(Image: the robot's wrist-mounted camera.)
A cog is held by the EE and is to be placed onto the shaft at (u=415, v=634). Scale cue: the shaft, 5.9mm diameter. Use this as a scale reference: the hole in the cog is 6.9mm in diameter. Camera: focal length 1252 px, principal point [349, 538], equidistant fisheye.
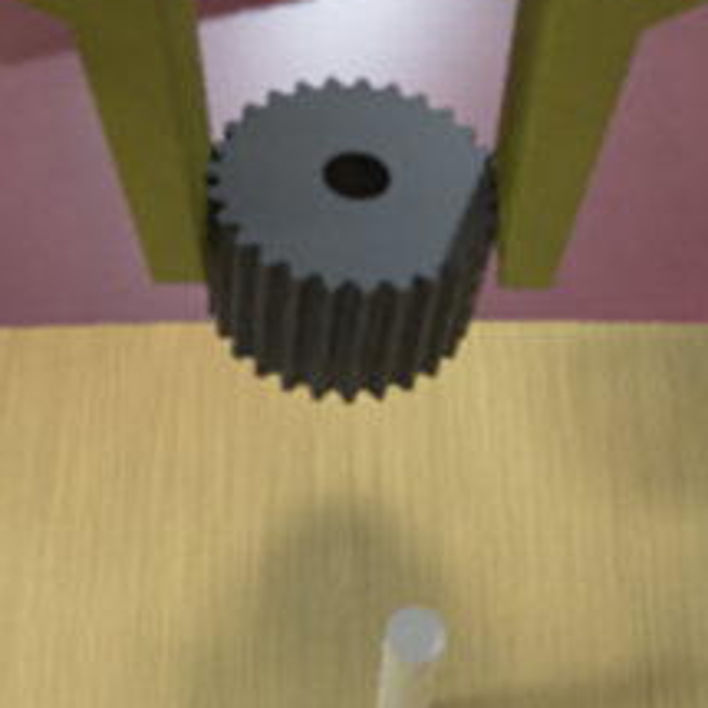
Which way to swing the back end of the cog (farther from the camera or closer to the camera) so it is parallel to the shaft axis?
closer

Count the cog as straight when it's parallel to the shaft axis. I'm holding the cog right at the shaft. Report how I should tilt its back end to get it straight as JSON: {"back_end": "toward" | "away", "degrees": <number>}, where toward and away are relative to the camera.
{"back_end": "toward", "degrees": 5.2}

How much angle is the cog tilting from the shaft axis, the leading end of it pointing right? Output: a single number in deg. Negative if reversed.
-4.9

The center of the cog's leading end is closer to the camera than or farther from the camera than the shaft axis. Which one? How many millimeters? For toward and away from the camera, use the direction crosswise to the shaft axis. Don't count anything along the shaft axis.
37.3 mm farther

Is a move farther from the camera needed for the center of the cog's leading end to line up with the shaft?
no

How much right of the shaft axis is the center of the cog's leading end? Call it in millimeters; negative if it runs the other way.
-9.7

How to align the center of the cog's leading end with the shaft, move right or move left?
right

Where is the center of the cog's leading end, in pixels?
[339, 292]

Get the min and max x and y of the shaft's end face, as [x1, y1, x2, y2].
[385, 606, 445, 663]

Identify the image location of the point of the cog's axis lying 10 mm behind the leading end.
[348, 232]

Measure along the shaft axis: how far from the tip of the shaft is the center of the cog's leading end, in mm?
3.2 mm

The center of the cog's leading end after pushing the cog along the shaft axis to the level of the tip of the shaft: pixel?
[339, 308]
